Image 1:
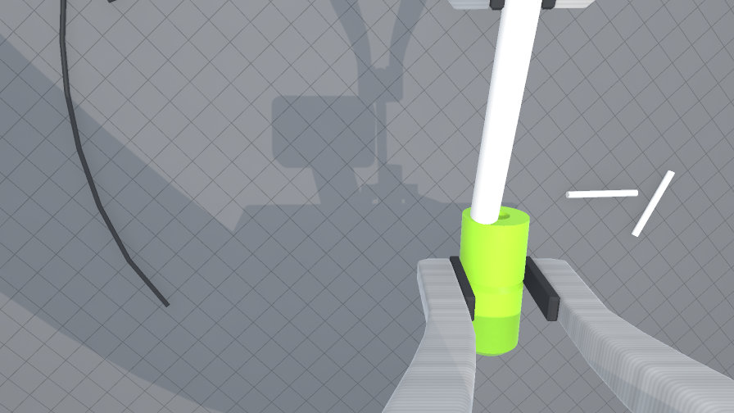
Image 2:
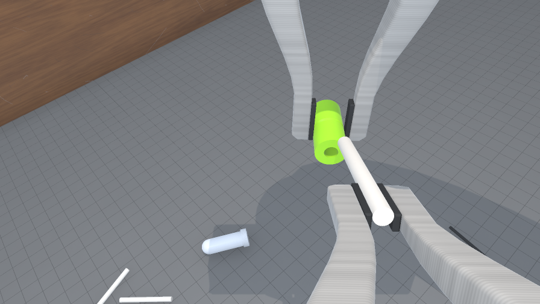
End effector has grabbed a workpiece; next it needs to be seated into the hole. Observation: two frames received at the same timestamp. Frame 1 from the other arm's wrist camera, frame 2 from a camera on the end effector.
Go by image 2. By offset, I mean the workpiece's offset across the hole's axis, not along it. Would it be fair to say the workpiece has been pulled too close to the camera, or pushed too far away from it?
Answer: pulled

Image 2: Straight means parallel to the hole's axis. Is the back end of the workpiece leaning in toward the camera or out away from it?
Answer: toward

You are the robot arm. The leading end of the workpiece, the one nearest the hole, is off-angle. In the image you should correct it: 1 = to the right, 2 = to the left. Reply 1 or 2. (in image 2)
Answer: 1

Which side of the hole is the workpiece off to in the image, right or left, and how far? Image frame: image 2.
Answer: Right, 5 mm

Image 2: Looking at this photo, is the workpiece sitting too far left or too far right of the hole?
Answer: It's sitting too far right.

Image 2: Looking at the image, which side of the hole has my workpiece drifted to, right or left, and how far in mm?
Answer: Right, 5 mm
